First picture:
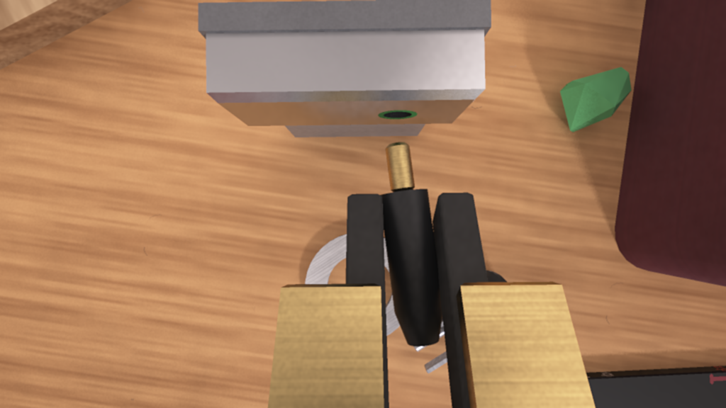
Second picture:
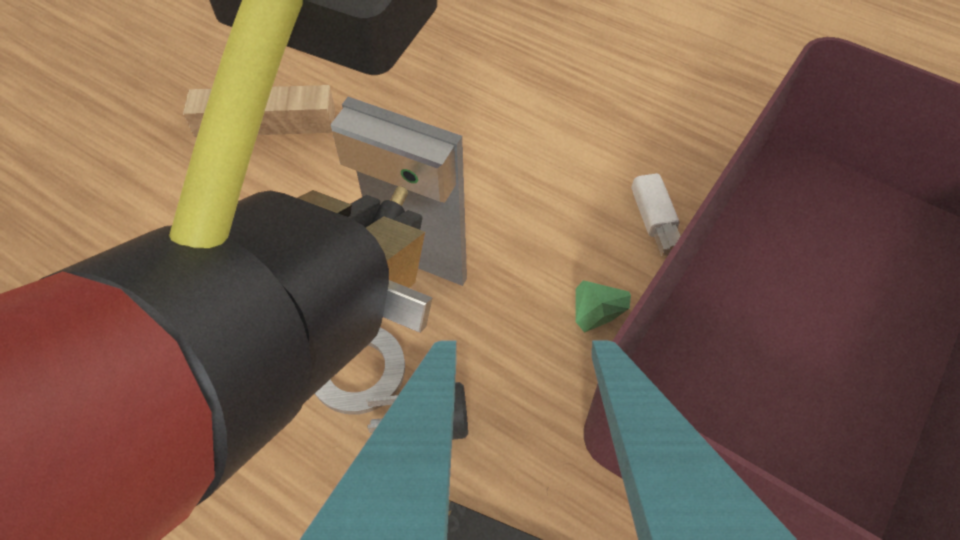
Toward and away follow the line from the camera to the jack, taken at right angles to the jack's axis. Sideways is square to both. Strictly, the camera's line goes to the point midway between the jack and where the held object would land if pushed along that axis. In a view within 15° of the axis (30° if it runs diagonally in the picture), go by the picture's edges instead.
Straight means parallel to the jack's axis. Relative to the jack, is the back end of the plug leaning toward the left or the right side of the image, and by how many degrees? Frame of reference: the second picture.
Toward the right side, 6 degrees
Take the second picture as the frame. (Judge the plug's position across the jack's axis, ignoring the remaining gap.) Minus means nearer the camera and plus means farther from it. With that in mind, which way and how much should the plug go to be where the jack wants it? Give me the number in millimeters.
-1.9 mm
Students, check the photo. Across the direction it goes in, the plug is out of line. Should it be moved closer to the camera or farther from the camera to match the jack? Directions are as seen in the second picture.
Closer
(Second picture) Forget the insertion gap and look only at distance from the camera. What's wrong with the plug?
Too far from the camera.
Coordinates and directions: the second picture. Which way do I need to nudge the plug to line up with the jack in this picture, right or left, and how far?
Left, 0.8 mm
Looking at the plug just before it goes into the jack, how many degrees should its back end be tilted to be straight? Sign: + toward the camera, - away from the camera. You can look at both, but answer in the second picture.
-4°
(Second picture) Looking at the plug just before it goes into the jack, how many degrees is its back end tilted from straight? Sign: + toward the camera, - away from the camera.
+4°
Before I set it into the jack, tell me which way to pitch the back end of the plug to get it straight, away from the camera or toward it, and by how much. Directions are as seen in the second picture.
Away from the camera by 4°
